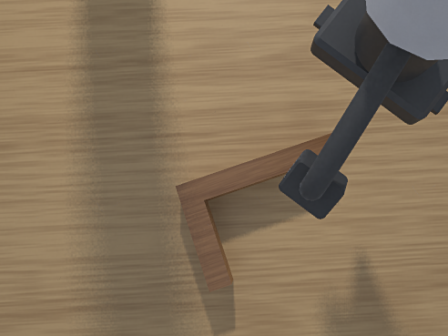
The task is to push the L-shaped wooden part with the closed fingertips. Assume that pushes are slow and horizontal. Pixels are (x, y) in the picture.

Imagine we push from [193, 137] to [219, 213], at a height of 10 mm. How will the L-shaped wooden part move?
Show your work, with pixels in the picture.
In the picture, it goes mostly down.
The center of mass is at [241, 196].
The push's line passes left of the center of mass.
Pushing down, left of the center of mass, turns it counterclockwise.
Answer: It slides, and turns counterclockwise by about 25° (seen from above).
